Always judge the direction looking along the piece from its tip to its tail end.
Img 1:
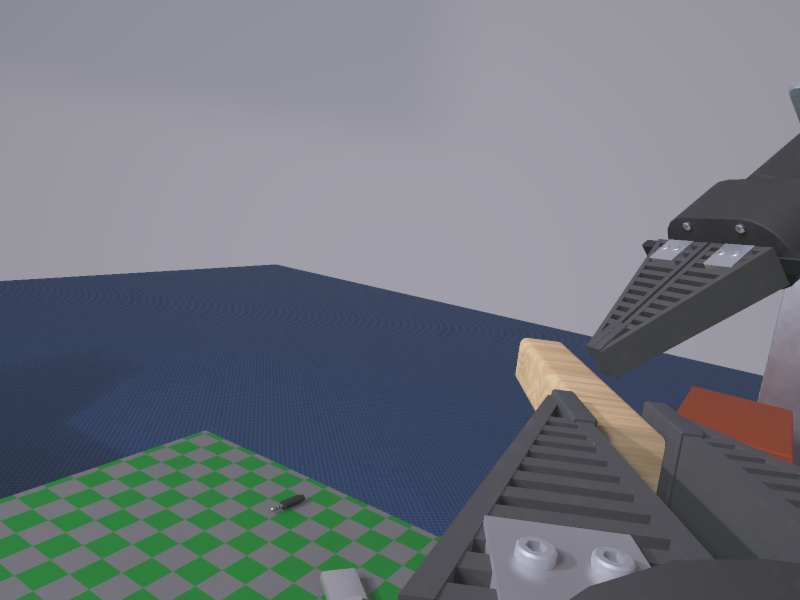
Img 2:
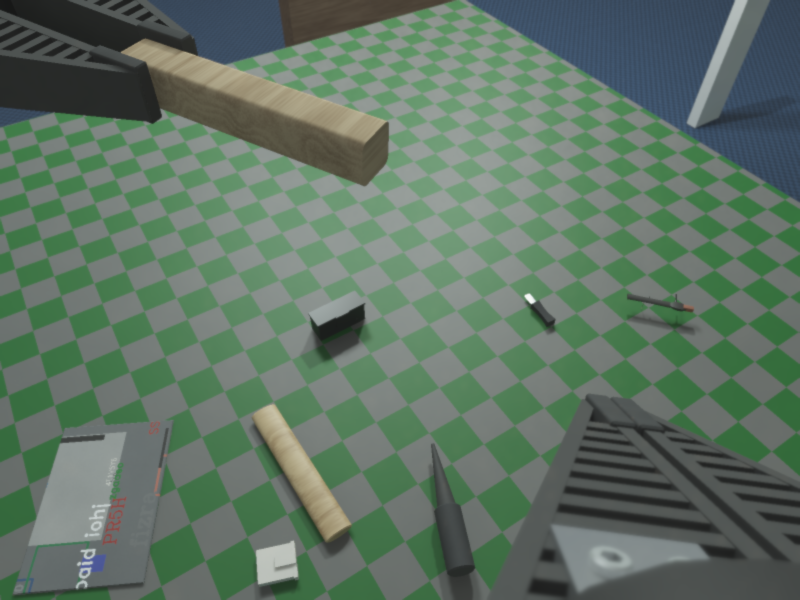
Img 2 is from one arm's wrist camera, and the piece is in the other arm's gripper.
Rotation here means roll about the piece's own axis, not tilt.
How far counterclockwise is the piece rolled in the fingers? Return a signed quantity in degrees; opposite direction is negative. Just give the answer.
0.0
